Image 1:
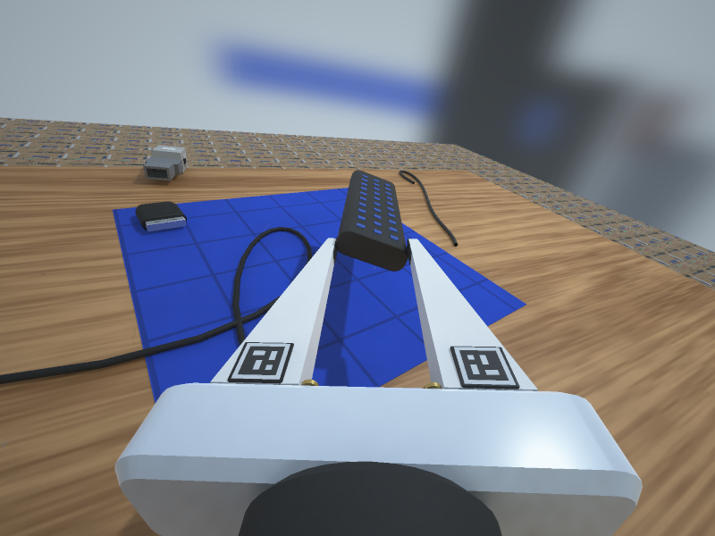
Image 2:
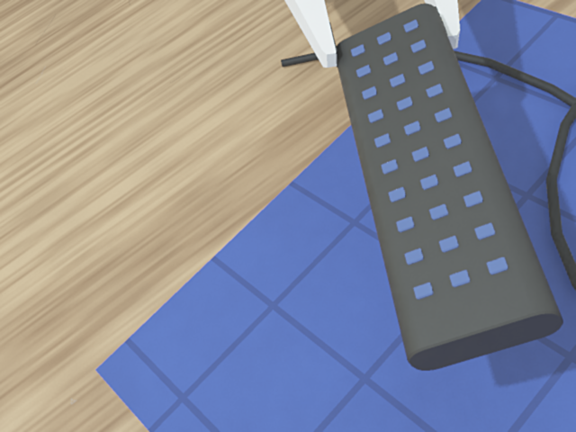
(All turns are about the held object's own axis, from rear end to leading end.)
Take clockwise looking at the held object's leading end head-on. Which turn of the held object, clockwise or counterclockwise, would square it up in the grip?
Clockwise

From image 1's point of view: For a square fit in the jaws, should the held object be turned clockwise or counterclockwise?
Counterclockwise
